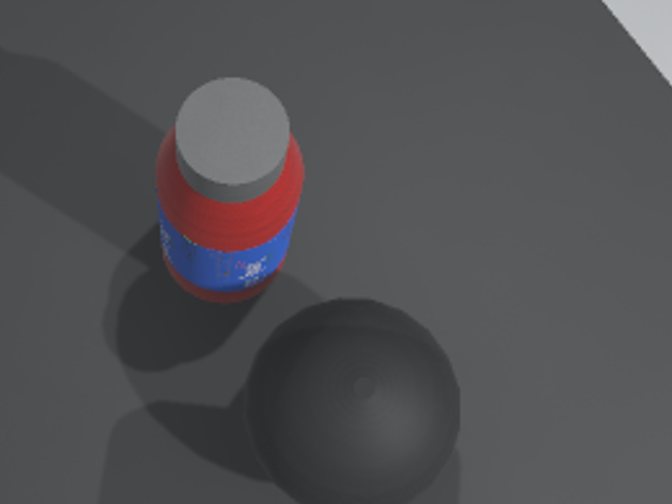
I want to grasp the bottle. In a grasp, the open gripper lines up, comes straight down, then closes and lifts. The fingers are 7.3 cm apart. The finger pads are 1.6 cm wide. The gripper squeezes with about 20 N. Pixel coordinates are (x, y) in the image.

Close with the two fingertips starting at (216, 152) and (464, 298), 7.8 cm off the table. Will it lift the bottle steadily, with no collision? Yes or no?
No
